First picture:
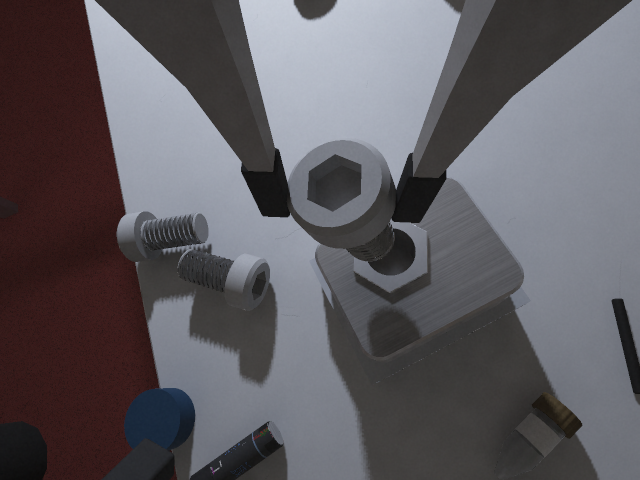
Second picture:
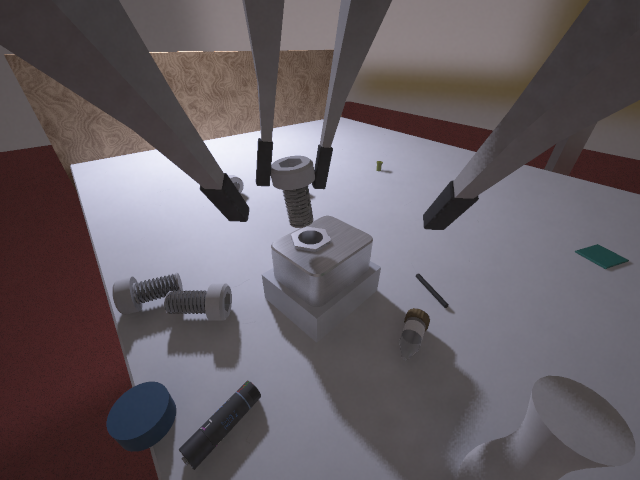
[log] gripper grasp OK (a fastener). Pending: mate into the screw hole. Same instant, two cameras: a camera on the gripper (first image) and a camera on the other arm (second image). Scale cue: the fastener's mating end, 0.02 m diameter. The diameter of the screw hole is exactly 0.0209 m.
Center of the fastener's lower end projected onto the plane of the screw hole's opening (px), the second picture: (302, 237)
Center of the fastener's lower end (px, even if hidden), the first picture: (370, 238)

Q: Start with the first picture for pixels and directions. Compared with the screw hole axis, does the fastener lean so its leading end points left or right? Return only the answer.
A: Right

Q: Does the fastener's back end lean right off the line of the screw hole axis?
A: No
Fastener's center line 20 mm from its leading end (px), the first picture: (358, 219)
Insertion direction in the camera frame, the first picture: [0.20, 0.31, 0.93]

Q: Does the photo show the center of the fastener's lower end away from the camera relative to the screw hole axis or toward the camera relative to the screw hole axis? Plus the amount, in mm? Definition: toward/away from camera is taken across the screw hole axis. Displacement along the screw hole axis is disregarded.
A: Away, 2 mm

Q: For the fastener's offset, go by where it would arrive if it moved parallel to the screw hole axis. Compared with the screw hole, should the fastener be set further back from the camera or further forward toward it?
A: Further forward
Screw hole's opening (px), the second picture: (310, 237)
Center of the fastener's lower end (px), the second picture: (301, 221)
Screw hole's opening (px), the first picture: (390, 251)
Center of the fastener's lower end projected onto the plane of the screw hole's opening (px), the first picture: (373, 249)
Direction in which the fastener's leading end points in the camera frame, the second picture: [0.12, 0.80, 0.59]

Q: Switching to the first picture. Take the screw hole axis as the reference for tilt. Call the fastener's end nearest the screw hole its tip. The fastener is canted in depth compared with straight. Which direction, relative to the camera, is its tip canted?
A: Toward the camera

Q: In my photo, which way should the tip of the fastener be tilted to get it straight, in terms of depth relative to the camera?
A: Away from the camera
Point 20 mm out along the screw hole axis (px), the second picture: (310, 216)
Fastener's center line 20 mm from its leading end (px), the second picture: (297, 199)

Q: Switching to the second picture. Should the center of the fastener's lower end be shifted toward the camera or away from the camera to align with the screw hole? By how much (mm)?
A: Away, 1 mm
